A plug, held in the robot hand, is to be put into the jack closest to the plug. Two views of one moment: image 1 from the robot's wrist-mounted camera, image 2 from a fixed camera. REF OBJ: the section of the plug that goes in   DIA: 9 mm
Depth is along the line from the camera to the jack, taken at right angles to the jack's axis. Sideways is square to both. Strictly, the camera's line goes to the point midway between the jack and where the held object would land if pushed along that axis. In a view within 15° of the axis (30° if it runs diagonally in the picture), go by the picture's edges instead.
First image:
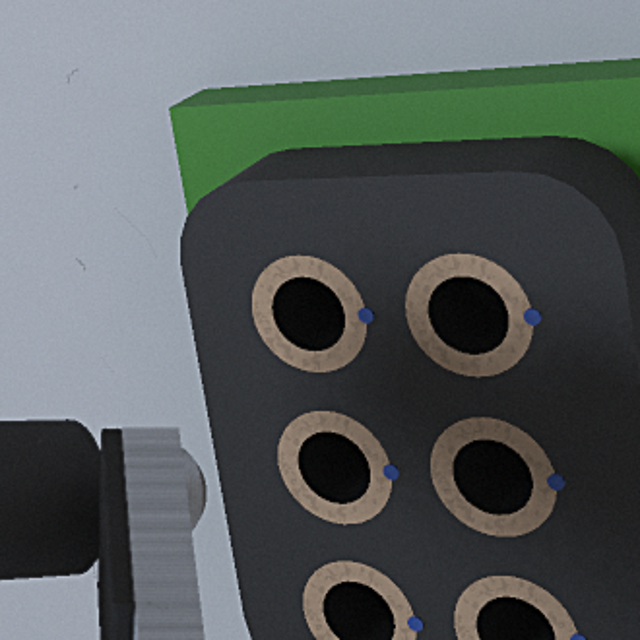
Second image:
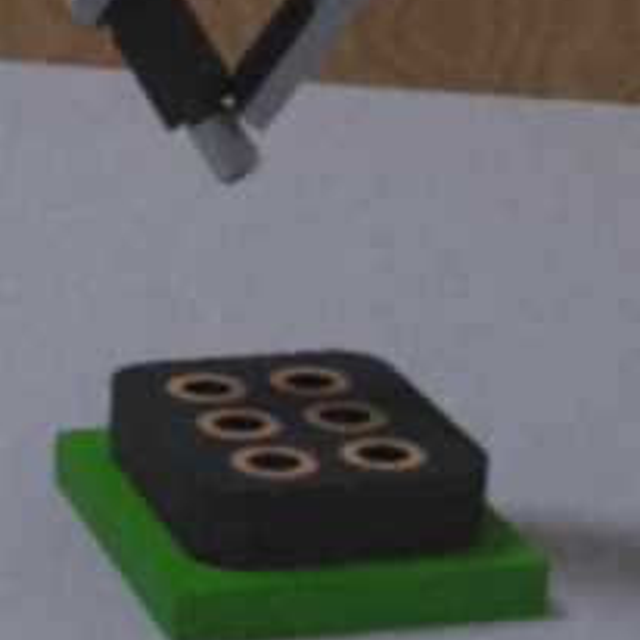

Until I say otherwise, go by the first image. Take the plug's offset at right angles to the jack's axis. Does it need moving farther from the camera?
Yes.
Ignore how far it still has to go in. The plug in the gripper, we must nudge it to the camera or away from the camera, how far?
Away from the camera, 1 mm.
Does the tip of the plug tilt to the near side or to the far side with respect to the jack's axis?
near side
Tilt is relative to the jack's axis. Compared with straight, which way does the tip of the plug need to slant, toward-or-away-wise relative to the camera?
Away from the camera
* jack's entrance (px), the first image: (308, 314)
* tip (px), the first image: (189, 491)
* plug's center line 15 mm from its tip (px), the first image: (62, 497)
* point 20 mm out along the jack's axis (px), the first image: (238, 374)
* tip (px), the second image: (243, 176)
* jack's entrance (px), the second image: (207, 388)
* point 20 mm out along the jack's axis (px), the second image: (210, 286)
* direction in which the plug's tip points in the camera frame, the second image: [0.52, 0.84, 0.13]
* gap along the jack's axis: 42 mm
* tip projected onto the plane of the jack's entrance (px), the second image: (234, 393)
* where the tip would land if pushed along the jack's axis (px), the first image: (345, 345)
